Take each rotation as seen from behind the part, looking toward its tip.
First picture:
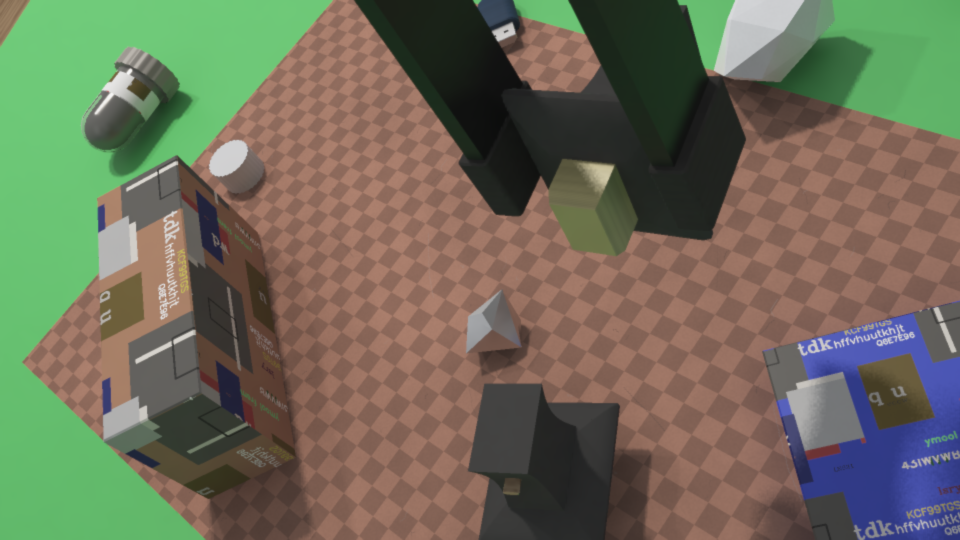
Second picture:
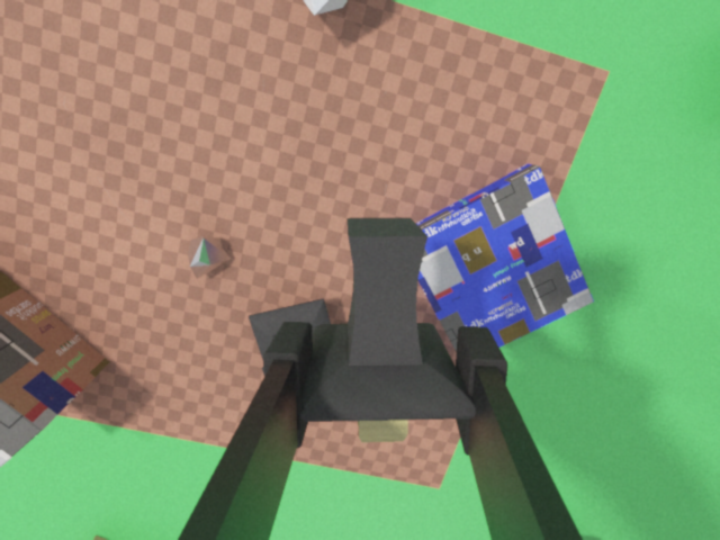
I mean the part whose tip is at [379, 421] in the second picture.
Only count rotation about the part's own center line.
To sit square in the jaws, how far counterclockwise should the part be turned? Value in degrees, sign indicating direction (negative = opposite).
-6
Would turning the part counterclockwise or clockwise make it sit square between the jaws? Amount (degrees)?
Clockwise, 6°
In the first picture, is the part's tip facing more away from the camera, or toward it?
Toward
